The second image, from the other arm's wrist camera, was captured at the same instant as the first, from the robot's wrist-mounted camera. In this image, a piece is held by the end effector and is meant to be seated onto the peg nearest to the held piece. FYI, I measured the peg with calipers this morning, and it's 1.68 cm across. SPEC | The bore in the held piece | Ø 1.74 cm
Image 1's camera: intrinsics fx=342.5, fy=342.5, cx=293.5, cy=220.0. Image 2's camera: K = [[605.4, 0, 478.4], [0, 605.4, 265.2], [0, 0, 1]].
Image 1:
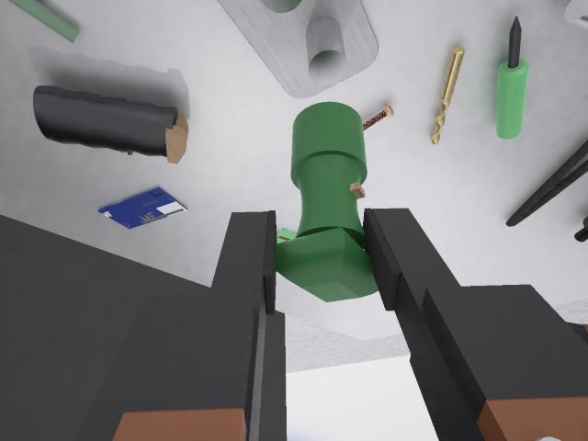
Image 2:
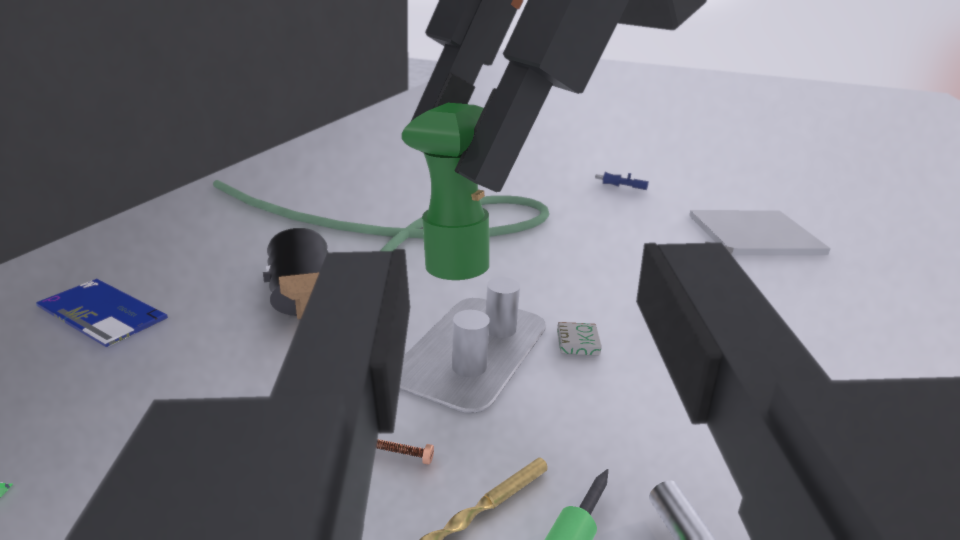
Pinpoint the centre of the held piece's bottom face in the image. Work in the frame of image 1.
[327, 128]
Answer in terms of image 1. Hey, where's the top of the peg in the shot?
[328, 68]
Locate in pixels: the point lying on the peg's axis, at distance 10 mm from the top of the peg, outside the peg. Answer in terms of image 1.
[330, 83]
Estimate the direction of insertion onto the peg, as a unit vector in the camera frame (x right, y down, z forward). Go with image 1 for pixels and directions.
[-0.03, -0.85, 0.53]
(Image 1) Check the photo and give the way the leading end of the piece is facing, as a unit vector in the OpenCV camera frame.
[0.03, -0.87, 0.50]
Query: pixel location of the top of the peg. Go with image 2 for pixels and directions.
[471, 319]
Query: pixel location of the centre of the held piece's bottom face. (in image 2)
[457, 265]
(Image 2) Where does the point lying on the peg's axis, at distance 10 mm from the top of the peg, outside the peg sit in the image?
[472, 300]
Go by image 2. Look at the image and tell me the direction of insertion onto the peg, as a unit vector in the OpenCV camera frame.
[-0.04, 0.88, 0.47]
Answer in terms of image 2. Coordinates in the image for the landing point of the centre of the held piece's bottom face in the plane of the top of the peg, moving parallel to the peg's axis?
[455, 321]
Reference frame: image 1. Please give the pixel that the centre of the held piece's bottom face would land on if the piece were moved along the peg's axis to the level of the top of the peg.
[322, 83]
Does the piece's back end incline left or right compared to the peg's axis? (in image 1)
Left
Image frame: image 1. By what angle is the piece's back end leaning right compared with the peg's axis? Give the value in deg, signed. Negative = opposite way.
-4
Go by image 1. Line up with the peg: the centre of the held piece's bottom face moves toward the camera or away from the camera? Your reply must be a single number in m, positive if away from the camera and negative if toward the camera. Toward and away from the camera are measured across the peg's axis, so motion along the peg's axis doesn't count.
-0.007
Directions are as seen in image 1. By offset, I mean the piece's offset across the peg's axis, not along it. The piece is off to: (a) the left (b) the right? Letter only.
a
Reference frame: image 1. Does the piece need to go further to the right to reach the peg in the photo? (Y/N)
Y
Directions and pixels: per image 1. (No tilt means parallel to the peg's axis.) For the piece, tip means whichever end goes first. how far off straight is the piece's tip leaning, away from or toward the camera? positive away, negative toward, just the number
-2°
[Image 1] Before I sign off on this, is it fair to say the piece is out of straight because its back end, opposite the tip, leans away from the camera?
Yes
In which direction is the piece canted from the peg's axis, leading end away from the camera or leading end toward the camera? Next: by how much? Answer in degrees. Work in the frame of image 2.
Toward, 2 degrees
